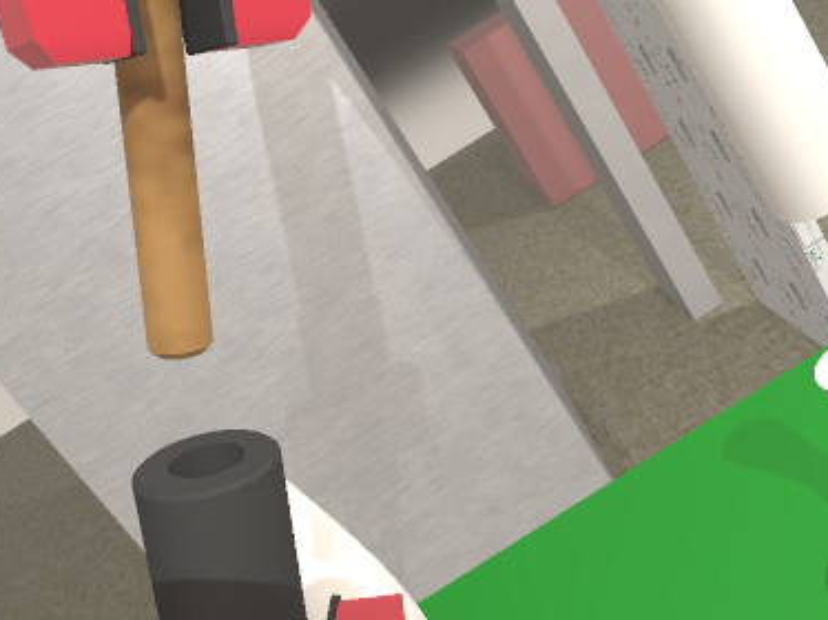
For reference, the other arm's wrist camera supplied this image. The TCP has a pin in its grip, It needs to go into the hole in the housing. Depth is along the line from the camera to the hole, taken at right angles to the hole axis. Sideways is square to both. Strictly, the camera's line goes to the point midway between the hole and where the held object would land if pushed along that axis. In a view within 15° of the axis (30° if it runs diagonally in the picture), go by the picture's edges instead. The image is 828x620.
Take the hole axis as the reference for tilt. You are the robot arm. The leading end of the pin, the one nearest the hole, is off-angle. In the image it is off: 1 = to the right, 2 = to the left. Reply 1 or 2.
2

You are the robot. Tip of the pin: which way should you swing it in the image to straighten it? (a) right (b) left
a

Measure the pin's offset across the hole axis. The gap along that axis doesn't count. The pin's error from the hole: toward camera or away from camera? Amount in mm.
Toward camera, 1 mm.
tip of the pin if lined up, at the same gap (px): x=186, y=346
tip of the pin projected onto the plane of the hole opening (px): x=202, y=467

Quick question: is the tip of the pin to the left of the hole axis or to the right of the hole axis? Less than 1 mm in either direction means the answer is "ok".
ok
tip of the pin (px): x=181, y=352
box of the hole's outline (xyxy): [168, 442, 244, 478]
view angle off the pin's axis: 73°
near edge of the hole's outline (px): x=209, y=475

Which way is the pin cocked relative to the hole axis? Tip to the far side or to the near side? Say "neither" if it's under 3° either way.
neither
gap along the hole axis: 11 mm
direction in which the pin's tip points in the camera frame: [0.04, 0.98, 0.20]
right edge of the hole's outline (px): x=244, y=450
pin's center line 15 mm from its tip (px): x=163, y=187
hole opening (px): x=206, y=459
